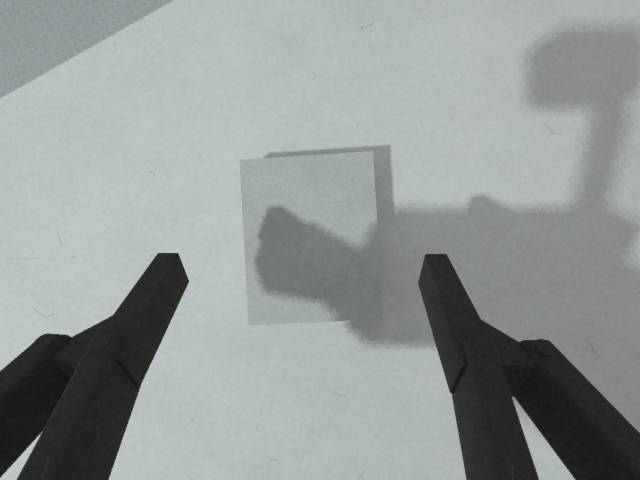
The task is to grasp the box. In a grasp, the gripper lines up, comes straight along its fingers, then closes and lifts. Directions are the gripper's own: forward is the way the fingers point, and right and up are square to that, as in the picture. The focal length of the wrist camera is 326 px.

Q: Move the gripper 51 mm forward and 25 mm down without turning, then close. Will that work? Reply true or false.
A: true
